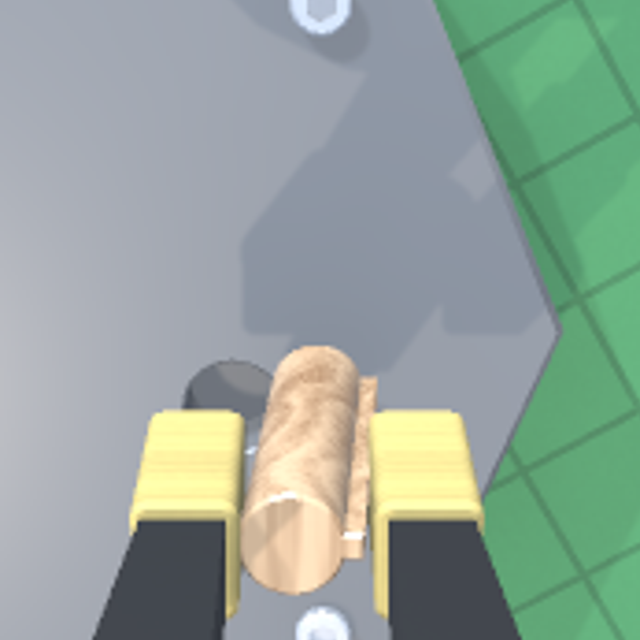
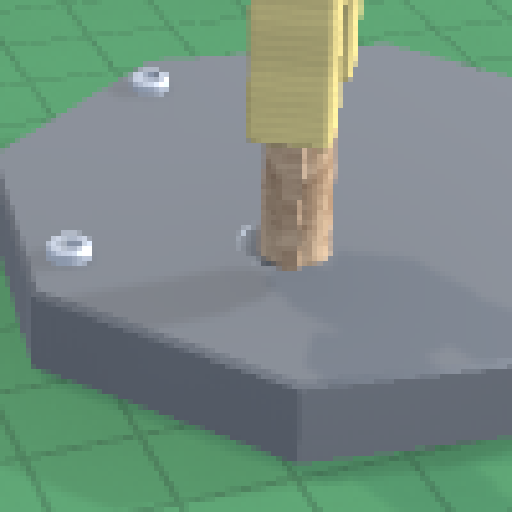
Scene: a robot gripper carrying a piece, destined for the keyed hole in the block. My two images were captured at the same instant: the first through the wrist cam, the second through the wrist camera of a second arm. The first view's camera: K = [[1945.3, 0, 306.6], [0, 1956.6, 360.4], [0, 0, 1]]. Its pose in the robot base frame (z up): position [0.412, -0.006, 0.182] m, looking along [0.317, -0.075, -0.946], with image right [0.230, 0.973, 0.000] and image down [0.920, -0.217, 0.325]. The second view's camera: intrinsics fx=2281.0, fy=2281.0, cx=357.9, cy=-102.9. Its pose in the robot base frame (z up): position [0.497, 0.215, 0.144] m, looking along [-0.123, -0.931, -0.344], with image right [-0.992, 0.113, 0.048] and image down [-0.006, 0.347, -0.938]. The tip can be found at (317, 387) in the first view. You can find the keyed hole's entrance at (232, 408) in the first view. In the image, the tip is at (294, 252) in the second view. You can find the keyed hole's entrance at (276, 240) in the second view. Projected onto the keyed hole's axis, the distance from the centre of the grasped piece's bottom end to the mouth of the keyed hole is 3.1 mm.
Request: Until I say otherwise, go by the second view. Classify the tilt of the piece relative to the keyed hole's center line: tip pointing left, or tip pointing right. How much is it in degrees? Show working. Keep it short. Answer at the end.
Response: Tip at (294, 252)
10 mm back along its center line: (298, 173)
If it were straight, that would be at (297, 175)
The difference has a component of 0.6 px right
At about 8.68 px/mm, that's 0.6 / 8.68 = 0.1 mm
Its tail end leans asin(0.1 / 10) = 1° that way, so its tip points left
Answer: 1° left
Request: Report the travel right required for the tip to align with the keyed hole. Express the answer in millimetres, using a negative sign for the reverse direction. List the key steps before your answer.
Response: Tip at (294, 252), keyed hole at (276, 240)
Gap along the axis ≈ 3.1 mm
Pushed straight in, it lands at (293, 275)
Its miss has a component of 18.5 px right
Scale that way ≈ 8.43 px/mm
Offset = 18.5 / 8.43 = 2.2 mm
Answer: -2.2
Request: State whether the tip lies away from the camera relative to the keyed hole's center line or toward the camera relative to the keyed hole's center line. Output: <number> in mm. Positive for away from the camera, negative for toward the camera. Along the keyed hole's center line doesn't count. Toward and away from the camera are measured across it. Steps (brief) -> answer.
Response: The second view: tip at (294, 252), keyed hole at (276, 240)
The first view: tip at (317, 387), keyed hole at (232, 408)
Let g be the gap along the axis, d the offset away from the second view's camera, and s the offset to the right in the second view
s ≈ 2.2 mm
In the second view it looks -1.3 mm out along the axis: 0.88 g + 0.48 d = -1.3
In the first view it looks 7.6 mm across the axis (right is positive): -0.97 d - 0.23 s = 7.6
Solving: g = 3.1 mm, d = -8.4 mm
Answer: -8.4
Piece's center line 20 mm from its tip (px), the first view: (304, 469)
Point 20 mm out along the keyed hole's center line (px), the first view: (224, 490)
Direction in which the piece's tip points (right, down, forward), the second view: [-0.05, 0.96, 0.29]
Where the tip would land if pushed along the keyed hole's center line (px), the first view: (317, 375)
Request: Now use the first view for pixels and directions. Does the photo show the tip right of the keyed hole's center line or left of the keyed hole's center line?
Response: Right
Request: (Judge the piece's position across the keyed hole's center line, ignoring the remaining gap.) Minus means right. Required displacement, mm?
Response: 7.8 mm
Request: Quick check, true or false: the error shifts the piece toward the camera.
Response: True
